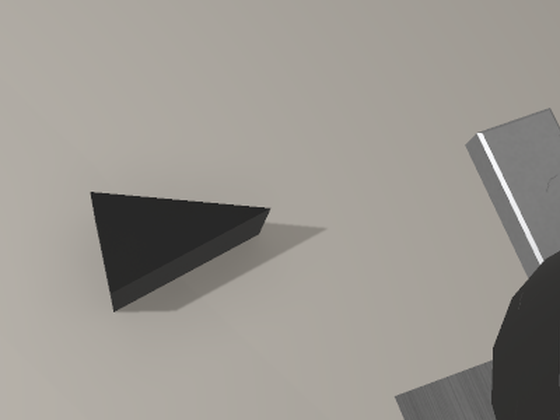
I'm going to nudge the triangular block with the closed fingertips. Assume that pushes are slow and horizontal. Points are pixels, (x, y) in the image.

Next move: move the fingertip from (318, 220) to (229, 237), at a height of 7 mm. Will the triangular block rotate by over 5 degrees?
No
